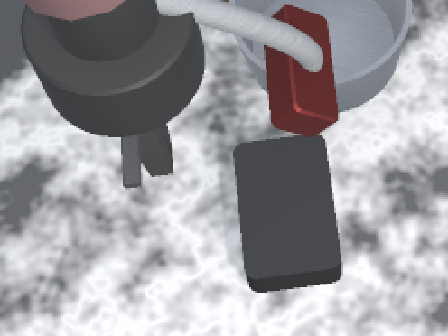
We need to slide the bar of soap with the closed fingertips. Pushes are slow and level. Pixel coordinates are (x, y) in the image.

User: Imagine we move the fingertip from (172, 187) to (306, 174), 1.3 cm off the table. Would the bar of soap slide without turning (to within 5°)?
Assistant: No.
